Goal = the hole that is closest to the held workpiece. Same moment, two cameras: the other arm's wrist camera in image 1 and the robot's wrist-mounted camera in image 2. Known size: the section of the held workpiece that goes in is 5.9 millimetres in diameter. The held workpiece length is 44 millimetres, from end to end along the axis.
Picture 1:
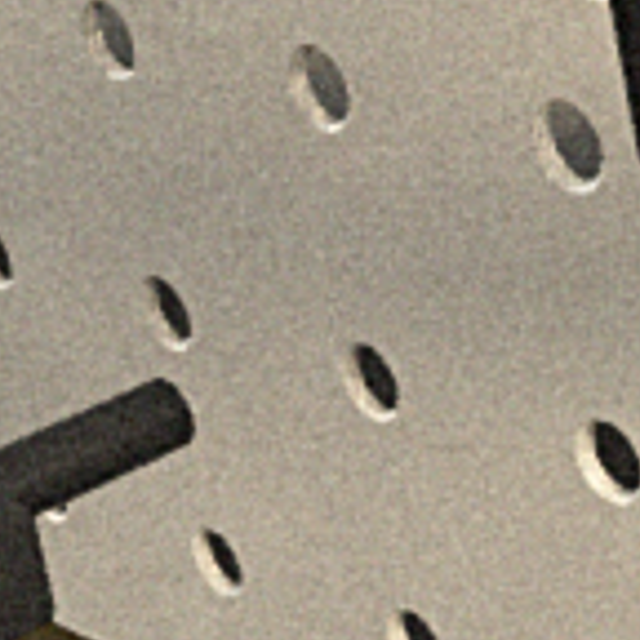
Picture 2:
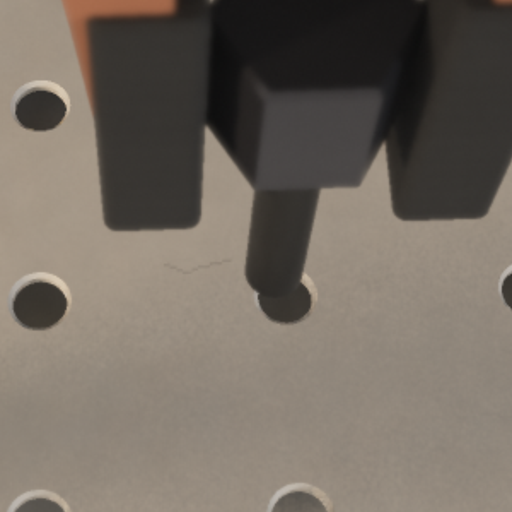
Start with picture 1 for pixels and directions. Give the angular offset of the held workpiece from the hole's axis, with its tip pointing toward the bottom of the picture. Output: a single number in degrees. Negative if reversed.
0

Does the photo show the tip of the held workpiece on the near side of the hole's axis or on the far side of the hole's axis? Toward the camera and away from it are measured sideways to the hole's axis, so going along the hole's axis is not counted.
Near side

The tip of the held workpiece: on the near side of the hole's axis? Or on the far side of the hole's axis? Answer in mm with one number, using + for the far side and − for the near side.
-6.8

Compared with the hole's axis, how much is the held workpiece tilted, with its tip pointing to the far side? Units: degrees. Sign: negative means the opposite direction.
1

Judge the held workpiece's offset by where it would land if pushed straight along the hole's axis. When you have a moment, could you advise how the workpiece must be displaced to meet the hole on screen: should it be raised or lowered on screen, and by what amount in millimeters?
Lowered, 4.8 mm

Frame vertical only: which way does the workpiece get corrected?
Toward the bottom
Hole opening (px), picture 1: x=369, y=381
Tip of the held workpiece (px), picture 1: x=170, y=412
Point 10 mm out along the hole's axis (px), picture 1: x=278, y=426
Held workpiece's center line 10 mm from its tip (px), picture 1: x=63, y=461
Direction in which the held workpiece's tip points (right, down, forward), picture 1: [0.62, -0.36, 0.70]
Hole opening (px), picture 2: x=285, y=295
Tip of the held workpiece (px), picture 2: x=273, y=271
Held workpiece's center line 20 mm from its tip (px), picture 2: x=289, y=175
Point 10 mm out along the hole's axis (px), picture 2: x=293, y=257
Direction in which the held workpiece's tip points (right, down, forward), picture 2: [0.01, 0.37, 0.93]
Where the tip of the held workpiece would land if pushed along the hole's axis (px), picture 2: x=258, y=355
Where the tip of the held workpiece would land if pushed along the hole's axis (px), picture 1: x=384, y=311
